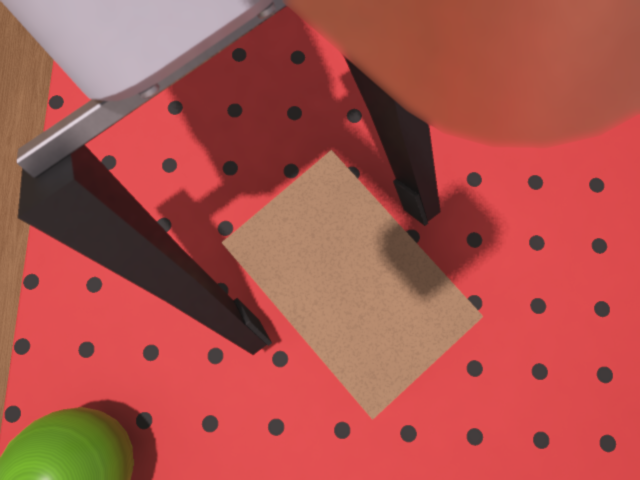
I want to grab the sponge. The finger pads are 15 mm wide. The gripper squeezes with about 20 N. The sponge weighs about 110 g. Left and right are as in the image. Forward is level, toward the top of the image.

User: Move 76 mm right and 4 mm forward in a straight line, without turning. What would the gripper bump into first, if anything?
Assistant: The sponge
